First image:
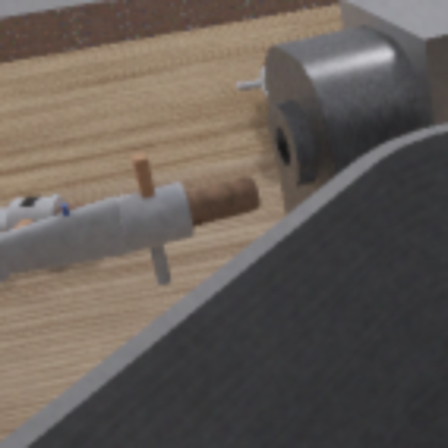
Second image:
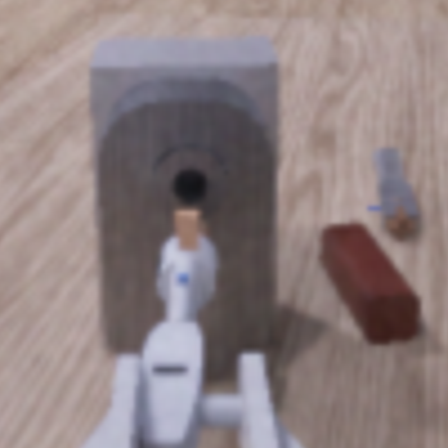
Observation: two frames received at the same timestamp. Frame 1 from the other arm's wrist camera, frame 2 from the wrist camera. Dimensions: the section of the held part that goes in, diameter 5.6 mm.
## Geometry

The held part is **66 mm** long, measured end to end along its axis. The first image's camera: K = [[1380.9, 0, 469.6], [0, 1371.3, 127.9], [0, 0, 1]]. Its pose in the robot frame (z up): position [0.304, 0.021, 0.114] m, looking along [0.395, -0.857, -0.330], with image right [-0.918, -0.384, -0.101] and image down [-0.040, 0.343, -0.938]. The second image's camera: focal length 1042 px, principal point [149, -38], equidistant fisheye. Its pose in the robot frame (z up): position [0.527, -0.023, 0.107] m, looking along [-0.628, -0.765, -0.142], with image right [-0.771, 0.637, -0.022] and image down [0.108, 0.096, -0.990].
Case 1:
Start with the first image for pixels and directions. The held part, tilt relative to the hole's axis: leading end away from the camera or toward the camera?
Toward
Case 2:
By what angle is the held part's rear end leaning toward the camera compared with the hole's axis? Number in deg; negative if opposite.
-3.5
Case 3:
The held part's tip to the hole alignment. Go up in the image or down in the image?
Up
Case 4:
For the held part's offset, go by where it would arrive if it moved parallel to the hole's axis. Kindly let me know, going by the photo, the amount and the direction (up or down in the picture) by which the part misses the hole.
Down, 6.0 mm
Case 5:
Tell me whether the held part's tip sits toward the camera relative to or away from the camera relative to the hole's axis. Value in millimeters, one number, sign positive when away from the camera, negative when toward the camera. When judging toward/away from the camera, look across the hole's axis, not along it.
1.8
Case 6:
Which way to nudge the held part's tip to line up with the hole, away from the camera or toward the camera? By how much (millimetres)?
Toward, 1.8 mm
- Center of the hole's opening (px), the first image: [282, 146]
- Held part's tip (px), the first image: [255, 192]
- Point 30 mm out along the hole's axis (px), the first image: [89, 194]
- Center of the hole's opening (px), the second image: [190, 185]
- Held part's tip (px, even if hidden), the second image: [193, 230]
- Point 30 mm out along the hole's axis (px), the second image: [191, 256]
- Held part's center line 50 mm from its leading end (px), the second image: [172, 386]
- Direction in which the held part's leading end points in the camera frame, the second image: [0.09, -0.16, 0.98]
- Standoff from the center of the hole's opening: 5.5 mm
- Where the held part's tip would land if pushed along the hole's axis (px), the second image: [193, 218]
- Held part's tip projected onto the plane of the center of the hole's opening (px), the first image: [289, 183]
